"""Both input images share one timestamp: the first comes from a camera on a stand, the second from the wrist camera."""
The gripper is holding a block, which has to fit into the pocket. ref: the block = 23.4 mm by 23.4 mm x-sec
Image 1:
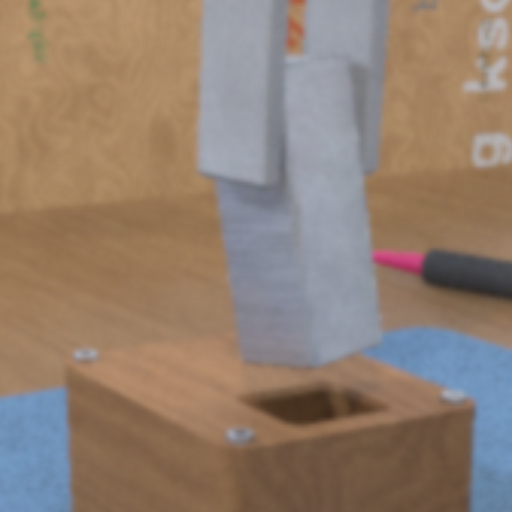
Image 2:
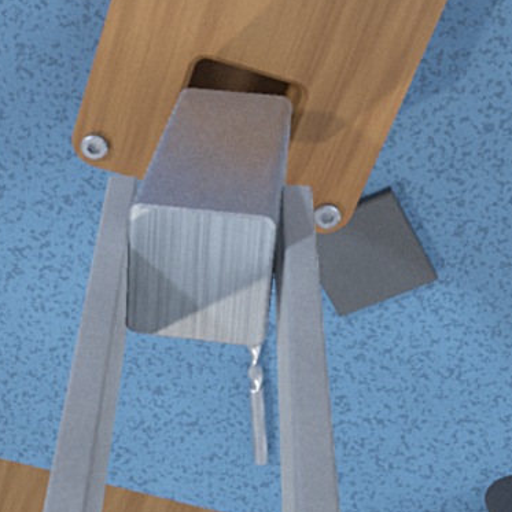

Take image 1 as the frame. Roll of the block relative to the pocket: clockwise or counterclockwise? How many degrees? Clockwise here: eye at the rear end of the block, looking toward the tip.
15° counterclockwise

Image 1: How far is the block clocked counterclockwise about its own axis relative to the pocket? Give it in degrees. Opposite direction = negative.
15

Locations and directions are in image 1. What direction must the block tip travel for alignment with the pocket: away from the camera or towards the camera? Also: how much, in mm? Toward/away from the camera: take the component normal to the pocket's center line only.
0.2 mm towards

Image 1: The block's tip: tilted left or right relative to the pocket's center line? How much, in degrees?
8° right

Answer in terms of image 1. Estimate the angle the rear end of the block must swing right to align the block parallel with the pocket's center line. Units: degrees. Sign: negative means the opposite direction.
8

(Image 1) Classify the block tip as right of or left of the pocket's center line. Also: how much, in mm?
0.4 mm left

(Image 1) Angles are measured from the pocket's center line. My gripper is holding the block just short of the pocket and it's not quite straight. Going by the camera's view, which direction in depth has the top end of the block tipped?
Away from the camera

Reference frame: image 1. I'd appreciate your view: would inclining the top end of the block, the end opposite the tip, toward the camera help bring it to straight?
Yes
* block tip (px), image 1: (312, 353)
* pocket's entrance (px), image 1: (313, 402)
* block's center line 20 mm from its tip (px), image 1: (300, 262)
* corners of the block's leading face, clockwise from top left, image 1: (240, 363), (309, 338), (383, 343), (314, 369)
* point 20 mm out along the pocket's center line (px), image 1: (314, 313)
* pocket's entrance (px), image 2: (234, 121)
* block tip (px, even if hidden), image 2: (232, 144)
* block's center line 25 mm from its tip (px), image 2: (220, 189)
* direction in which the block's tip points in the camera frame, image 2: [0.15, -0.34, 0.93]
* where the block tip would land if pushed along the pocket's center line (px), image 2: (234, 120)
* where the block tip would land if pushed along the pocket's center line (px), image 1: (311, 402)
